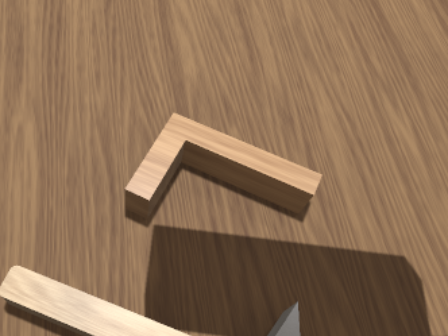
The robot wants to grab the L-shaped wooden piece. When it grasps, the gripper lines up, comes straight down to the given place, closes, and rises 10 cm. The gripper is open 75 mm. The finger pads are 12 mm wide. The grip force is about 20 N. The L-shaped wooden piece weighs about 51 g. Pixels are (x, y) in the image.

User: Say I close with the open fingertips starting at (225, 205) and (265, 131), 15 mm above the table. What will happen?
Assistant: It's held firmly, and lifts cleanly.
